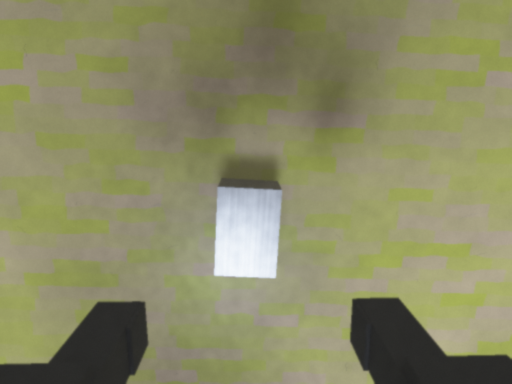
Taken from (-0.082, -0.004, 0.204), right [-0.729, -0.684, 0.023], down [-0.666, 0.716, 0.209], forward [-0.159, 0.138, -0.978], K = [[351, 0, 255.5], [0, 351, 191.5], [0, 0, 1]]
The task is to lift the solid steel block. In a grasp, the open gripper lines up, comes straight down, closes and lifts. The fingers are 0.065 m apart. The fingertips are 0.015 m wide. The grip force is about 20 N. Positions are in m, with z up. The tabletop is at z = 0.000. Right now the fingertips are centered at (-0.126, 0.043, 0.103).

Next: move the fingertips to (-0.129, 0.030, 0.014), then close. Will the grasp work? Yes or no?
Yes

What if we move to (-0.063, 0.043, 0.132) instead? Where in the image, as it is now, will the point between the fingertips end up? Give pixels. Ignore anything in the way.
(31, 218)

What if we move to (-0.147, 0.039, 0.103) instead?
(303, 353)
